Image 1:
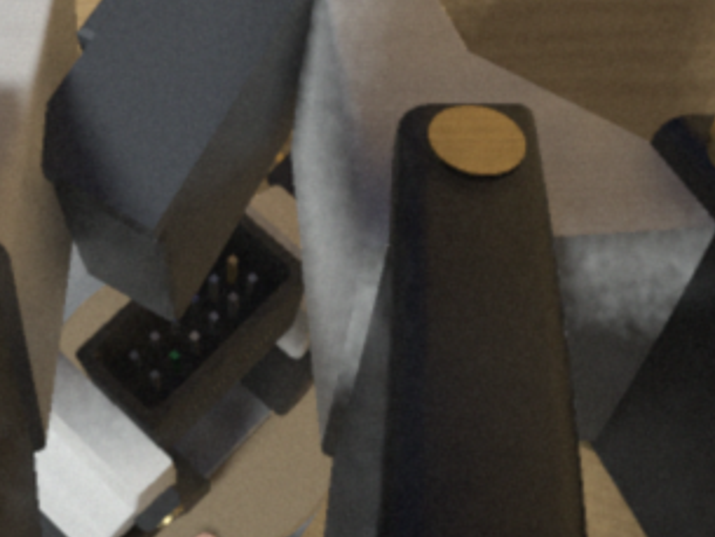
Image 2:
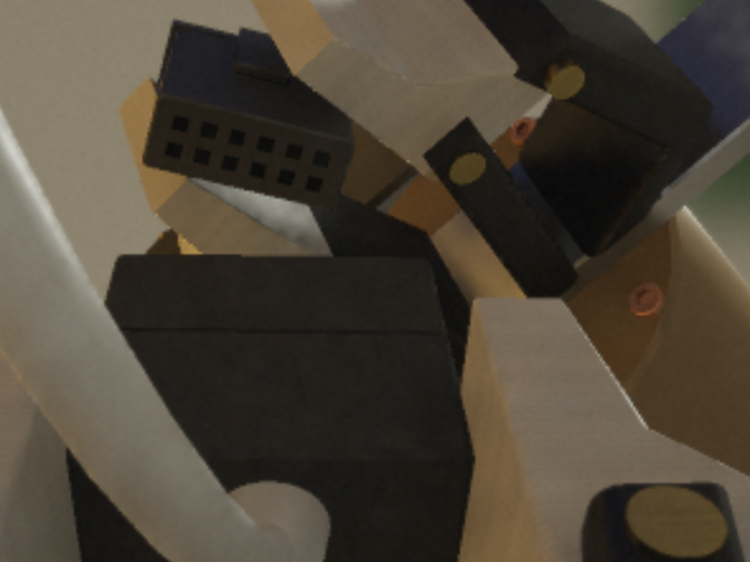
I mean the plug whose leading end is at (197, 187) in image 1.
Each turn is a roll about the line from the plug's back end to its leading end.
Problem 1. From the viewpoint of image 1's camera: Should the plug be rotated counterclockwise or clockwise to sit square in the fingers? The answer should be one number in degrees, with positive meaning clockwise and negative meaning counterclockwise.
-29.4

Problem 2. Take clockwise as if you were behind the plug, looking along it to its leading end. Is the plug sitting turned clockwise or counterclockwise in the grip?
Clockwise

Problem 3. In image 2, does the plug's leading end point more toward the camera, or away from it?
Toward

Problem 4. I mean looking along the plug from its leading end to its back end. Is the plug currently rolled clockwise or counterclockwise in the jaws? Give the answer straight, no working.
Counterclockwise
